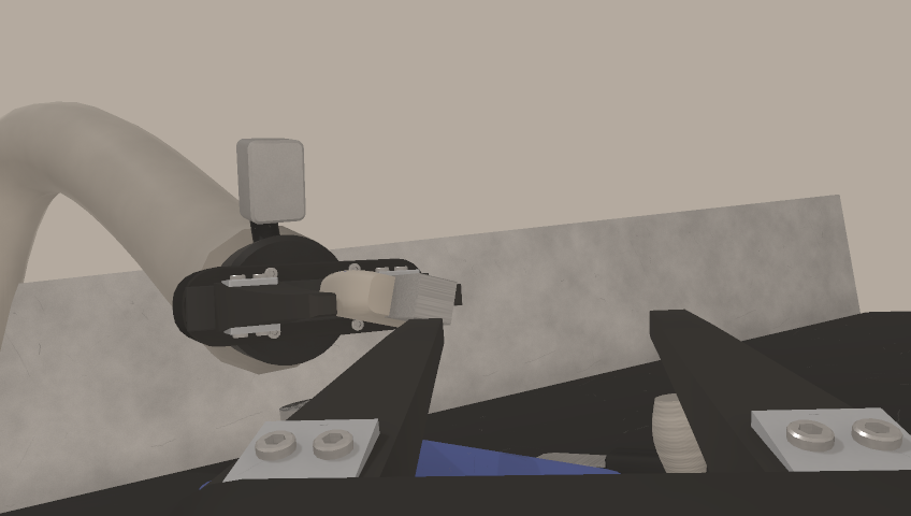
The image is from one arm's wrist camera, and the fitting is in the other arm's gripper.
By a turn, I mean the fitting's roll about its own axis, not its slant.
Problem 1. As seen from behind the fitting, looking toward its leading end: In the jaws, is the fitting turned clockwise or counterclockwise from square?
counterclockwise
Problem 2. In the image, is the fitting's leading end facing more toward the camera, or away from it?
toward
